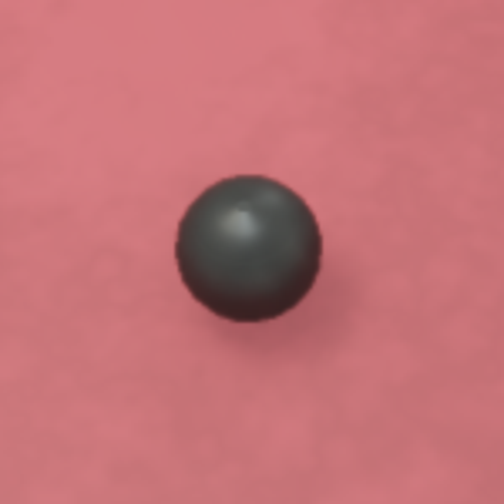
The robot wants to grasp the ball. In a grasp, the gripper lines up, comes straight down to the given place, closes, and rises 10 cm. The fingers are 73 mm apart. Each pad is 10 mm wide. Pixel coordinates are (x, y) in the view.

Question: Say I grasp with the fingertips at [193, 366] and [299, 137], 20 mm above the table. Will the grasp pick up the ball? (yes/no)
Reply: yes
